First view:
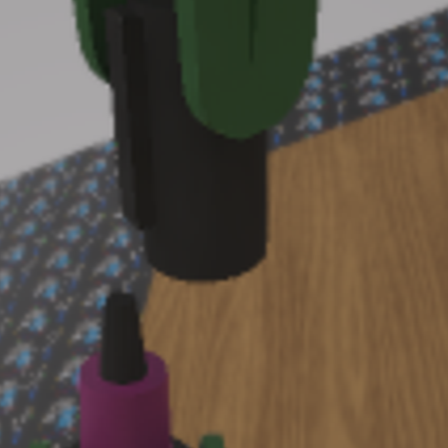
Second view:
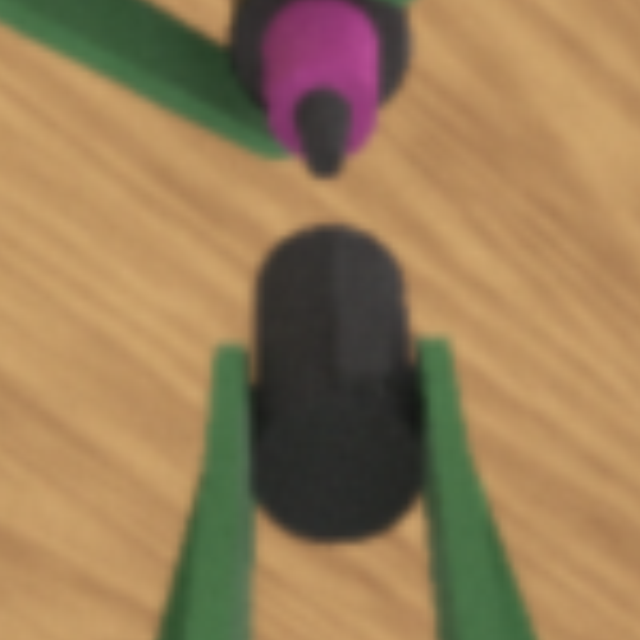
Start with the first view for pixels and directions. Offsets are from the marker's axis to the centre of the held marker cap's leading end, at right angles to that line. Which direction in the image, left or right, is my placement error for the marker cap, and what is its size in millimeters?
Right, 10.4 mm
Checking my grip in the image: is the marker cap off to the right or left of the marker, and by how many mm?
Right, 10.4 mm
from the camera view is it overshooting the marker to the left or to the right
to the right
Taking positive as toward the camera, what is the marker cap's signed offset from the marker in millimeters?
-8.6 mm
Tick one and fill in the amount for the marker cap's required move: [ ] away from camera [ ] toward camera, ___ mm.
Toward camera, 8.6 mm
